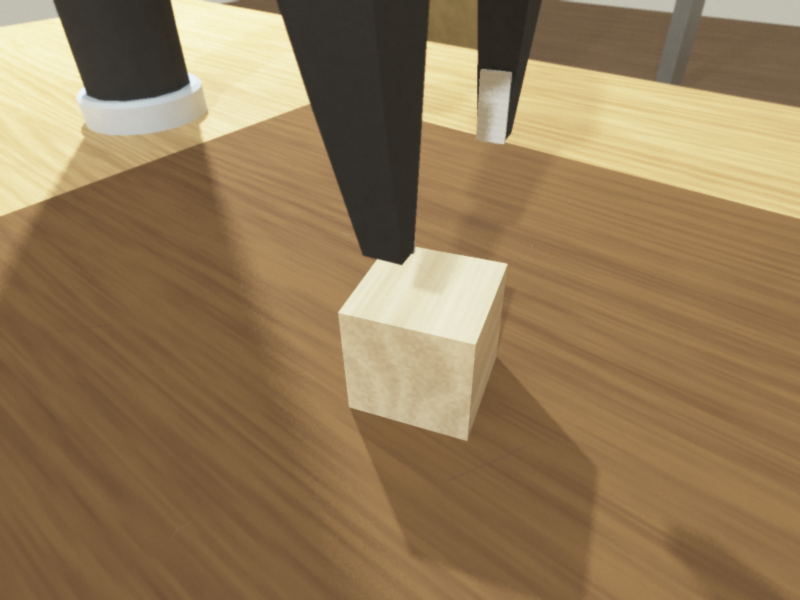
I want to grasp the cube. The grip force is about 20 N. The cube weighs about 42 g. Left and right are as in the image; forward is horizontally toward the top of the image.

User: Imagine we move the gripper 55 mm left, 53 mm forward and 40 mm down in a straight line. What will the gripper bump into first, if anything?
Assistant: Nothing
